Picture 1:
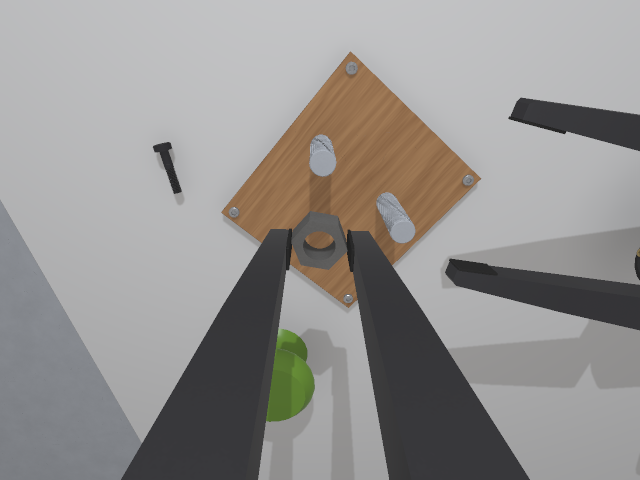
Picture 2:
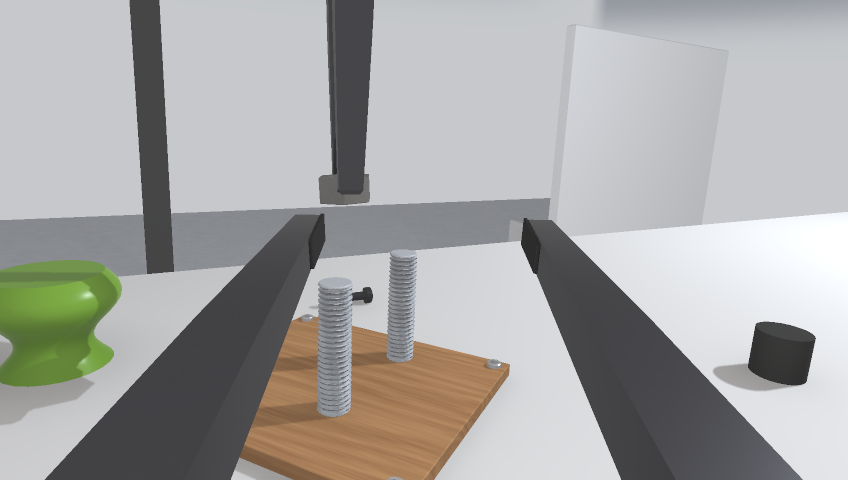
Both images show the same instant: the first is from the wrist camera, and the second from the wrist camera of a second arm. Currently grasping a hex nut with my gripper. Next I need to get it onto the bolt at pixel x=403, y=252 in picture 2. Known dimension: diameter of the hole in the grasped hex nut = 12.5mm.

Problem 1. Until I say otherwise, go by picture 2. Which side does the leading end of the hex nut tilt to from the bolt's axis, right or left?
right
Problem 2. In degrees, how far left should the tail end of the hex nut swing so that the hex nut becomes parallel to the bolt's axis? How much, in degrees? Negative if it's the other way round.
-3.6
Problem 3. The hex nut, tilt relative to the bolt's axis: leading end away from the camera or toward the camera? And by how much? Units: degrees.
toward, 0.7°
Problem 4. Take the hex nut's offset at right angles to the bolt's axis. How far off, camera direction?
3 mm too close to the camera.
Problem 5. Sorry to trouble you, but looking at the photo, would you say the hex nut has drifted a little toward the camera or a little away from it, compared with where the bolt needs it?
toward
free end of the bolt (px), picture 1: [322, 163]
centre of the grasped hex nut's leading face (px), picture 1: [319, 234]
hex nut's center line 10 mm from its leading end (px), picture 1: [319, 245]
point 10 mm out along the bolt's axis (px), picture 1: [323, 168]
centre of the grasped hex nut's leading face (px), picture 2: [345, 201]
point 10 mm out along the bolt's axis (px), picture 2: [404, 229]
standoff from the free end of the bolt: 21 mm
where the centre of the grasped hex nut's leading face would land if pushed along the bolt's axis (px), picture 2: [344, 252]
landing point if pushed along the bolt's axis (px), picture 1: [319, 217]
